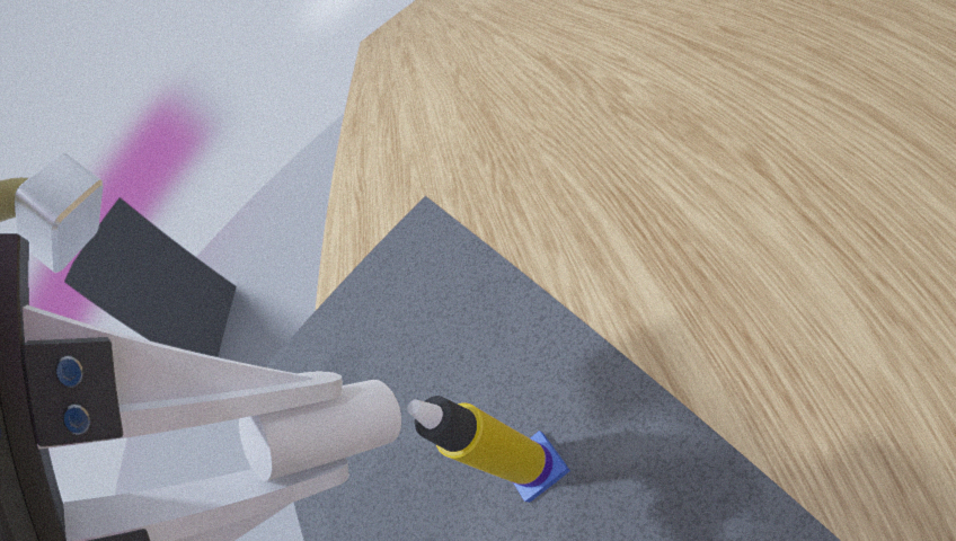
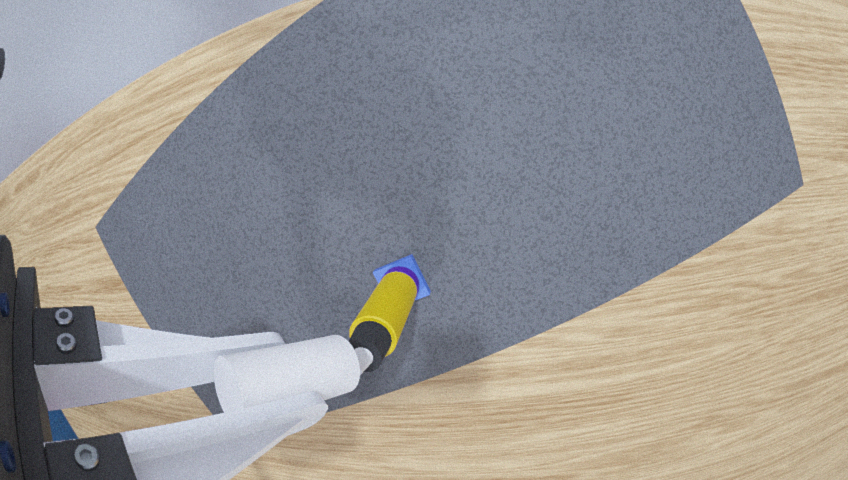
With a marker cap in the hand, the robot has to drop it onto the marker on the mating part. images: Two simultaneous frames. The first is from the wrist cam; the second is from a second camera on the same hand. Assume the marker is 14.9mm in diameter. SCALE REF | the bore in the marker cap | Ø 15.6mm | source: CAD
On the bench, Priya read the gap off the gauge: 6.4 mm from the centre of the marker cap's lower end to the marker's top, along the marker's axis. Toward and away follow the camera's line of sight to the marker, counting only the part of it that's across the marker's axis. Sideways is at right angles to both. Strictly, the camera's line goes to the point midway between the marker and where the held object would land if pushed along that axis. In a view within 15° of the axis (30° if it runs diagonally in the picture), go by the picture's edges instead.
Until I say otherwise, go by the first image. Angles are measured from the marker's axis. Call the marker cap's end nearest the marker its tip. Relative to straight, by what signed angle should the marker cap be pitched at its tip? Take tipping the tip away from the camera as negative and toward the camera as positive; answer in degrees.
+6.1°
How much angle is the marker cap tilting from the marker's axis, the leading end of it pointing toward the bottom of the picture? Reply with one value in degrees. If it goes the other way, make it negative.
-32.8
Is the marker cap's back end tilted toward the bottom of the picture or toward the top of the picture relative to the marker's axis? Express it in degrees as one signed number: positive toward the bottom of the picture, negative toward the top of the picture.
32.8
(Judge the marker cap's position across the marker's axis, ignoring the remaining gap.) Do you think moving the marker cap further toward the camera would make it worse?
No
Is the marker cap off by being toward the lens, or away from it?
Away from the lens, 4 mm.
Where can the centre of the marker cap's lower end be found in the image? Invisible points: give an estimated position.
(379, 411)
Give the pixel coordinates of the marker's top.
(413, 406)
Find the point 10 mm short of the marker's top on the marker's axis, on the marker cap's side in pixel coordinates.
(389, 393)
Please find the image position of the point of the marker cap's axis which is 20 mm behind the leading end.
(317, 427)
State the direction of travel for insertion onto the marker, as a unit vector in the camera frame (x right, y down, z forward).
[0.54, 0.55, 0.63]
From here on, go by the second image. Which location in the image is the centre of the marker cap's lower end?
(340, 363)
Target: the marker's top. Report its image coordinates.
(355, 370)
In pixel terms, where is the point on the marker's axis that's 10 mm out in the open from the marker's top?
(345, 388)
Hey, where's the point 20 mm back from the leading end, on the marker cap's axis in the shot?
(285, 378)
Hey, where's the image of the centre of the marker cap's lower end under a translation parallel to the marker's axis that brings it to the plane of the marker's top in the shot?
(347, 352)
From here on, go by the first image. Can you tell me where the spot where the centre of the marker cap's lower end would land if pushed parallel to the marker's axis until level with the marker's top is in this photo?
(395, 419)
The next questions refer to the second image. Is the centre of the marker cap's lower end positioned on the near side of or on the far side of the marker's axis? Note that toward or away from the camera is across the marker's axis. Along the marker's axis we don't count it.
near side
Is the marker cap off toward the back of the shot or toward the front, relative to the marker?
Toward the front
